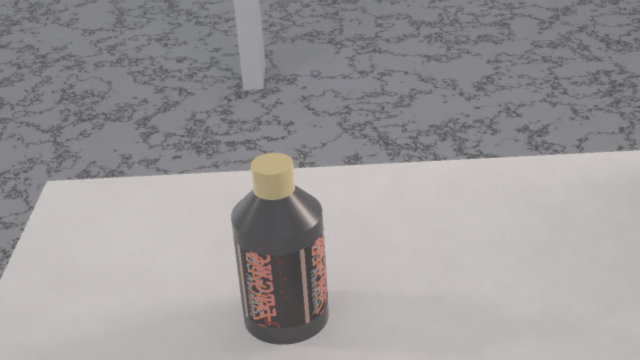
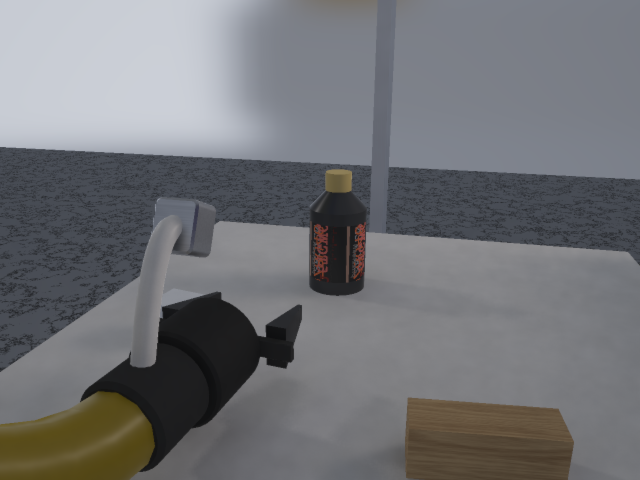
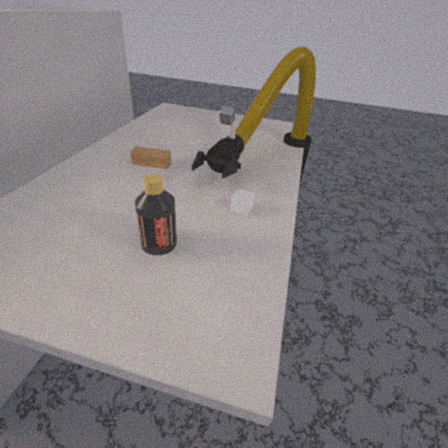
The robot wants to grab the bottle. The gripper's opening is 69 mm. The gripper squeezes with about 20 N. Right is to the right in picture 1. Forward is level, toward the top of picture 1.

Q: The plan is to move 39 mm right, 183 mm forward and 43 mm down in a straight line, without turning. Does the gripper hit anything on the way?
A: Yes
